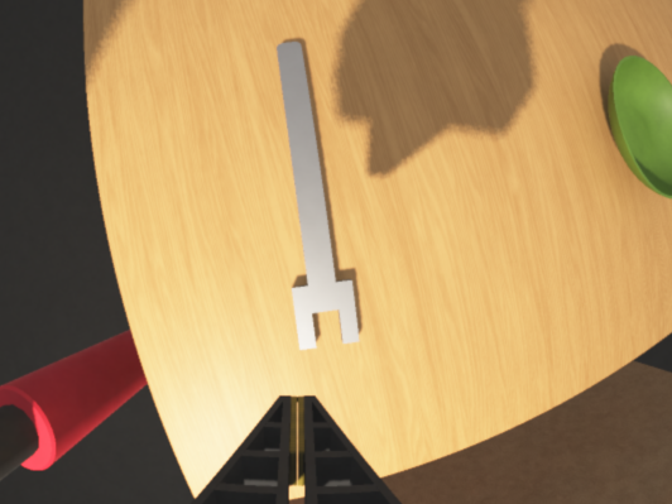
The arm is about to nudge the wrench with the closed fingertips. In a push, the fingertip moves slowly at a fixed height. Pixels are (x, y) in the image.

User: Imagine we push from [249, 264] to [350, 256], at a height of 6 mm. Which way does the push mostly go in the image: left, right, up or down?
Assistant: right

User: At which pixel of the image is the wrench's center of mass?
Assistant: [310, 199]

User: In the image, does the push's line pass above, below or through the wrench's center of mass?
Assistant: Below it

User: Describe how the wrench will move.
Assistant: It slides, and turns counterclockwise by about 20° (seen from above).
